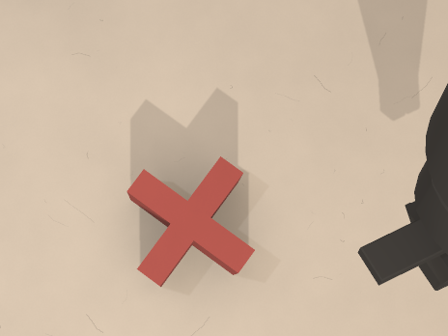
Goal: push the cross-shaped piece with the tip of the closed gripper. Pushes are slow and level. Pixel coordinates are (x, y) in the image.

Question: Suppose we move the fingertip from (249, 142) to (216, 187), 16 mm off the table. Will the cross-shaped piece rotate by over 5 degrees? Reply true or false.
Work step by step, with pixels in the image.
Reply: In the image, it goes mostly down.
The center of mass is at (189, 223).
The push's line passes through the center of mass.
Pushing down, through the center of mass, slides it with almost no turn.
Answer: false
